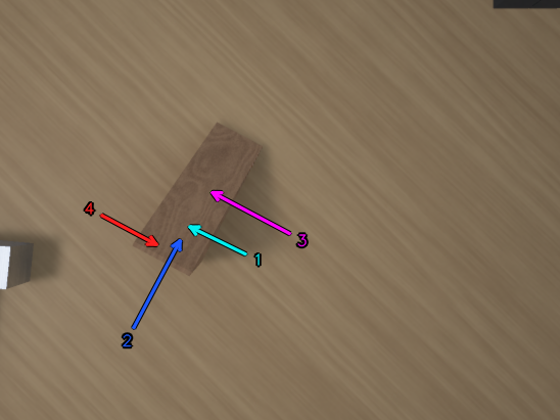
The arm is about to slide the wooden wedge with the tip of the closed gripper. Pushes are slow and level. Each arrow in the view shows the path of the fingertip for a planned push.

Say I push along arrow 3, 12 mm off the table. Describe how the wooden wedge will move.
It slides, and turns counterclockwise by about 30° (seen from above).
